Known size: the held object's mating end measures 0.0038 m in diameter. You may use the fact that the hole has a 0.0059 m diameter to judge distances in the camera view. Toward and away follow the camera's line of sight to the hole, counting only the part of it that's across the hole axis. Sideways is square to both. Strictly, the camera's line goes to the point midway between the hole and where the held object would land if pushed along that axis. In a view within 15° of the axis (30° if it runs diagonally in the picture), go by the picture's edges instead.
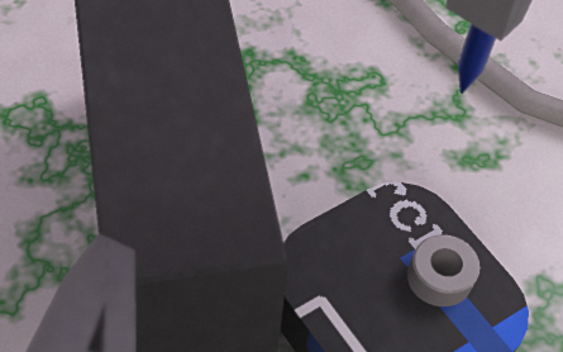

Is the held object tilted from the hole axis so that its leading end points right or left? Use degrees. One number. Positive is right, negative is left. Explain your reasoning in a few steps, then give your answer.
Leading end at (461, 91)
10 mm back along its center line: (479, 43)
If it were straight, that would be at (480, 41)
The difference has a component of 0.2 px left
At about 7.62 px/mm, that's 0.2 / 7.62 = 0.0 mm
Its upper end leans asin(0.0 / 10) = 0° that way
Answer: 0
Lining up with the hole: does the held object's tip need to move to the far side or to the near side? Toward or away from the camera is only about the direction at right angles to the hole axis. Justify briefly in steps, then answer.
Leading end at (461, 91), hole at (446, 262)
Gap along the axis ≈ 37.8 mm
Pushed straight in, it lands at (411, 230)
Its miss has a component of 17.1 px to the far side
Scale that way ≈ 4.64 px/mm
Offset = 17.1 / 4.64 = 3.7 mm
Answer: Near side
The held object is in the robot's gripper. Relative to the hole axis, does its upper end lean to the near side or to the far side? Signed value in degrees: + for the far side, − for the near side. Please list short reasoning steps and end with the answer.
If it were straight, the held object would be seen about 43° from end-on
It's seen about 41° from end-on
Its upper end leans 43 - 41 = 2° to the near side, so its leading end points to the far side
Answer: -2
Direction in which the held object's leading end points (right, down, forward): [-0.01, 0.44, 0.90]
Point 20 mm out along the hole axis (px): (475, 200)
